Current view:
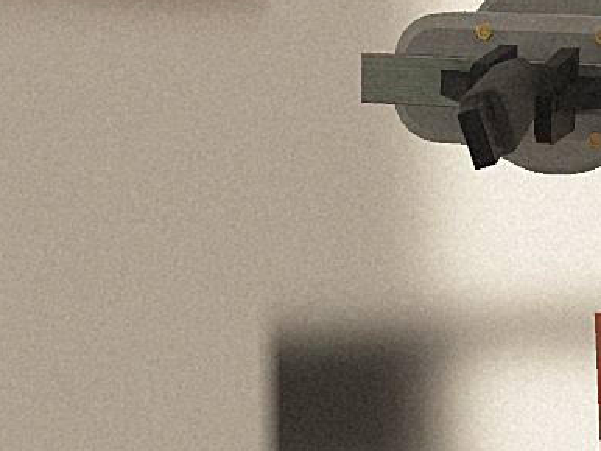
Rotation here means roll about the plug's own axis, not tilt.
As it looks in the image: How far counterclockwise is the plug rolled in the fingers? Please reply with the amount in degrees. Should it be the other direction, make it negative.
20
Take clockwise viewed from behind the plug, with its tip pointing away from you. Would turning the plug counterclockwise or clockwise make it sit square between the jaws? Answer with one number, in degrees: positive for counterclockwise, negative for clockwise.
20
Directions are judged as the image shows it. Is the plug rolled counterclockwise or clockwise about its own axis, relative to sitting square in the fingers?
counterclockwise
